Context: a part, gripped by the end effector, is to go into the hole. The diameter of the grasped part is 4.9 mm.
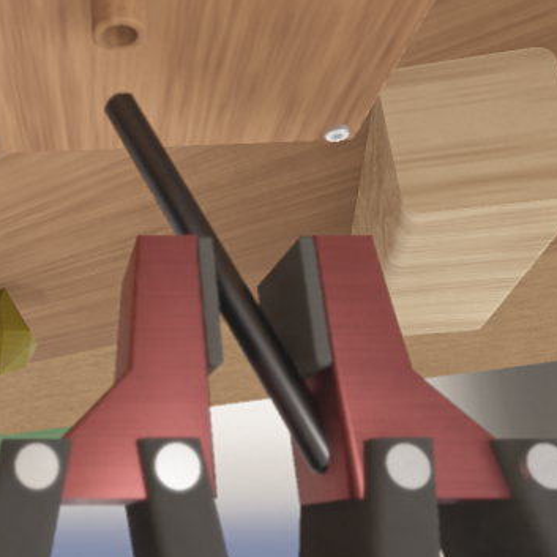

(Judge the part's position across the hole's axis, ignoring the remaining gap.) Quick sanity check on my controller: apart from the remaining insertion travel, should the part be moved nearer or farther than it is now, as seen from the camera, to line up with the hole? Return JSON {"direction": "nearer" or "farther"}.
{"direction": "nearer"}
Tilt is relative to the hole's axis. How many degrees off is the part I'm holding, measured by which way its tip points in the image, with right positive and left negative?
-24°
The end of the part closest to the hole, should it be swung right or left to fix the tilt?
It should be swung right.
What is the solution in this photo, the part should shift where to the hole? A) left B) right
B
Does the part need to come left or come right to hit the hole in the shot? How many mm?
Right, 1.0 mm
